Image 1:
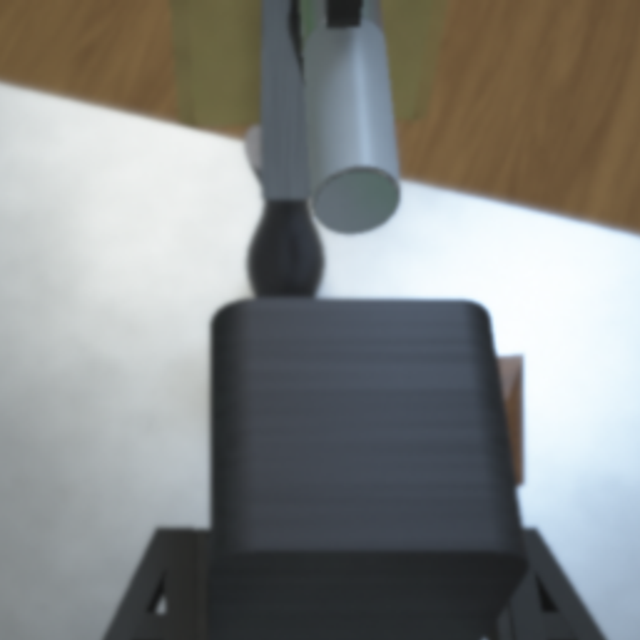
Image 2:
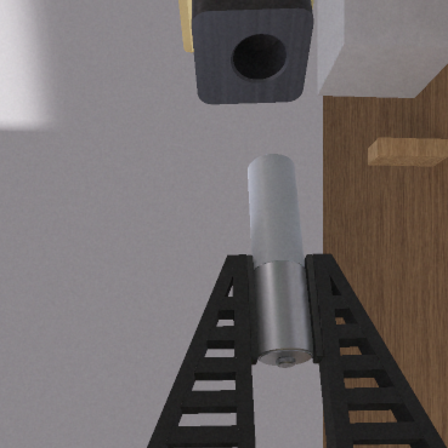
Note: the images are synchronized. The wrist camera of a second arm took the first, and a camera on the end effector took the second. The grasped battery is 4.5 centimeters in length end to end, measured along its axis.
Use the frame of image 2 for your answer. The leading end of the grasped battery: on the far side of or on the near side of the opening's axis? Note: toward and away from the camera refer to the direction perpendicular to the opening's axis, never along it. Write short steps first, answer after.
Image 2: tip at (270, 168), opening at (259, 59)
Image 1: tip at (356, 204), opening at (332, 401)
Let g be the gap along the axis, d the offset away from image 2's camera, and s the offset to the right in image 2
s ≈ 0.7 mm
In image 2 it looks 22.1 mm out along the axis: 0.65 g + 0.76 d = 22.1
In image 1 it looks 22.4 mm out along the axis: 0.81 g - 0.15 d - 0.56 s = 22.4
Solving: g = 28.9 mm, d = 4.3 mm
=> far side
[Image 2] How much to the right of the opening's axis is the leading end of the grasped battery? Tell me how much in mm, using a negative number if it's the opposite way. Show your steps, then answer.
Tip at (270, 168), opening at (259, 59)
Gap along the axis ≈ 28.9 mm
Pushed straight in, it lands at (263, 74)
Its miss has a component of 2.8 px right
Scale that way ≈ 4.14 px/mm
Offset = 2.8 / 4.14 = 0.7 mm
=> 0.7
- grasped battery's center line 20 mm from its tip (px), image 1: (346, 86)
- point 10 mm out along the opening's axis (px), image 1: (327, 325)
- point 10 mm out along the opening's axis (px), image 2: (262, 90)
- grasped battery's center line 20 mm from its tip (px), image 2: (276, 246)
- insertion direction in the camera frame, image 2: [-0.02, -0.91, 0.42]
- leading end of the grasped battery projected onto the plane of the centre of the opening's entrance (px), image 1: (373, 407)
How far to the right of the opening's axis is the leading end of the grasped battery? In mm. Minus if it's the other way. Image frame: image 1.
4.2
